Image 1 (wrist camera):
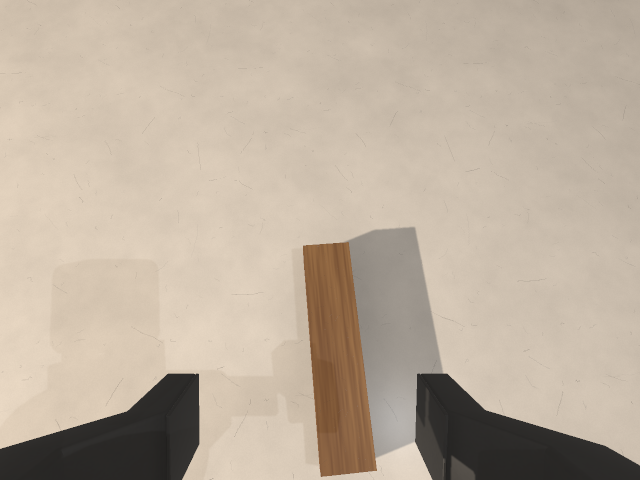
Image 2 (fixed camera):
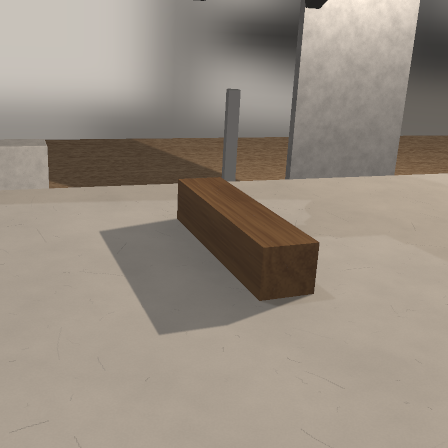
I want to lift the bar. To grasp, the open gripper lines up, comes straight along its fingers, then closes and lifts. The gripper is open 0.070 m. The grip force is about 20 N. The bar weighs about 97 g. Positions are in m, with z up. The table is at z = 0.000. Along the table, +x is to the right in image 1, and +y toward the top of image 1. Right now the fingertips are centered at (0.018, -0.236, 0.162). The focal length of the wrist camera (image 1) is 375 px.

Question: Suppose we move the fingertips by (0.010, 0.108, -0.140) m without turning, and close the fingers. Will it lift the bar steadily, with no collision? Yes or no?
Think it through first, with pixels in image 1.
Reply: Open fingertips: (277, 244) and (367, 244)
Their height above the table: 0.021 m
Way in: clear.
The fingers overlap it by 0.016 m from their tips.
Width at the pads: 0.035 m
Once gripped, the pads press on it head-on.
Weight: about 97 g
Center of mass: (334, 348)
The pads can hold that.
Answer: Yes

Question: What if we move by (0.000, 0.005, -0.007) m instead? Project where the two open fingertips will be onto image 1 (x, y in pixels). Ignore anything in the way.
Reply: (206, 390) and (409, 390)

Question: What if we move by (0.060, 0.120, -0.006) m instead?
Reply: (367, 117) and (519, 120)

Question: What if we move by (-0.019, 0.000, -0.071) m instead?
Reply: (200, 399) and (340, 399)

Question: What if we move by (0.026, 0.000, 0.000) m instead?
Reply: (281, 408) and (495, 407)
